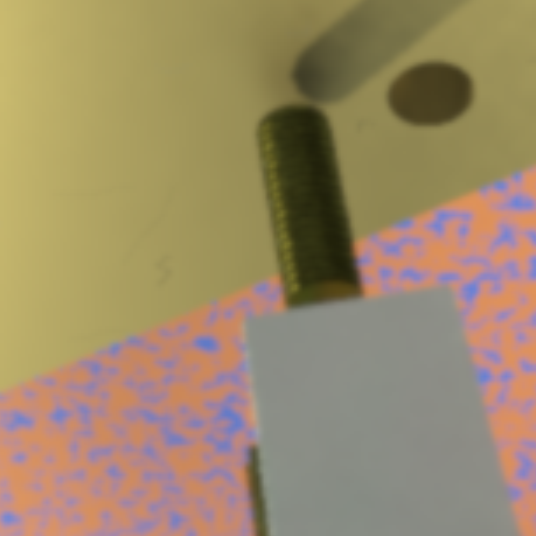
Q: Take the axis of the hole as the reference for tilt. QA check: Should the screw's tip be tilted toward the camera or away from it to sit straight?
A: The tip should be tilted 3° away from the camera.
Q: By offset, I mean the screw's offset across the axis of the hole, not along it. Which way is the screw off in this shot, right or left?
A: It's off to the left.
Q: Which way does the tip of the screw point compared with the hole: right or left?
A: Left
